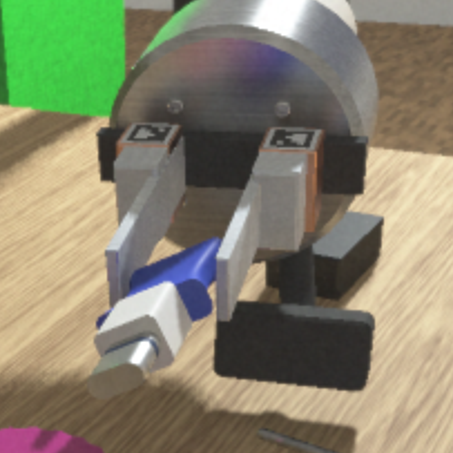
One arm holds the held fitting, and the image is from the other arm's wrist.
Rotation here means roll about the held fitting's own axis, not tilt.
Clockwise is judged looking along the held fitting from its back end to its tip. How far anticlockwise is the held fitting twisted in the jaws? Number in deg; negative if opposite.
-26
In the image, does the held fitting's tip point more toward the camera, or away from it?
toward
